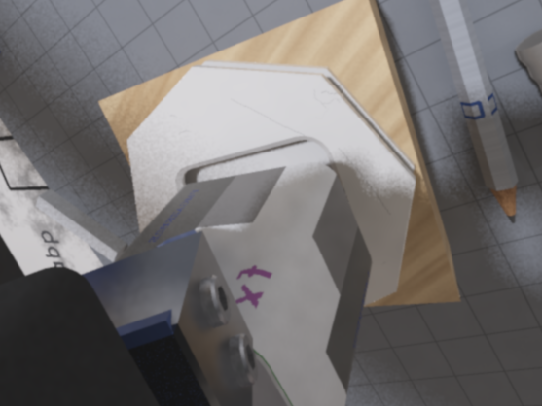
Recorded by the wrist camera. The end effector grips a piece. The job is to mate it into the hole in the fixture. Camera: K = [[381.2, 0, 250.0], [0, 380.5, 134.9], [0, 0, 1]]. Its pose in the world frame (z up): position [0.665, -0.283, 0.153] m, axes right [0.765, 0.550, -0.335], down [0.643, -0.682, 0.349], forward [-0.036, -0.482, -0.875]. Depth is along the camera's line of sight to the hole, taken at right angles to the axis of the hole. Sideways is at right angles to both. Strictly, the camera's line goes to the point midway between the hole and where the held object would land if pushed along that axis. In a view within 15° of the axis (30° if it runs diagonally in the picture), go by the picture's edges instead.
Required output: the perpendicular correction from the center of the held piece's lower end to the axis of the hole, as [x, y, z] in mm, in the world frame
[-3.6, -6.4, 0.0]
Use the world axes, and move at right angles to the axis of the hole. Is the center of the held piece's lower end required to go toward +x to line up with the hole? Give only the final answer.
no
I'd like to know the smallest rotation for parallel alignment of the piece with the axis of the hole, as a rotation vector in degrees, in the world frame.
[-9, -2, 0]
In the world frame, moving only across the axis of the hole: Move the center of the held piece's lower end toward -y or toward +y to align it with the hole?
-y
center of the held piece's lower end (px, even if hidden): (269, 226)
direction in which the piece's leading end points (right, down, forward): [0.39, -0.47, 0.79]
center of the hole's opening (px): (261, 209)
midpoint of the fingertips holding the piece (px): (220, 312)
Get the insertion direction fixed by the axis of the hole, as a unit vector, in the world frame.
[0.00, 0.00, -1.00]
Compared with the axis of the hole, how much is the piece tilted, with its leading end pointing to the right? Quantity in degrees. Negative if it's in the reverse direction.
0
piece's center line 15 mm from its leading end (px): (250, 261)
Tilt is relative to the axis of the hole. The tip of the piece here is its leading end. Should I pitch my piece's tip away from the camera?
Yes.
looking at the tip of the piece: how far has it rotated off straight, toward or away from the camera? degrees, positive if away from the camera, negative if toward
-9°
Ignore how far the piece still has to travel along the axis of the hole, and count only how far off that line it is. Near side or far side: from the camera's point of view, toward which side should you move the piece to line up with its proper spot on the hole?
Far side
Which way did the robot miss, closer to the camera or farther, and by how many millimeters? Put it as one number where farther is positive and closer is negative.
-5.5 mm
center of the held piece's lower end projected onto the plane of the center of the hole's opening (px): (280, 205)
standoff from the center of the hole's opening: 12.6 mm
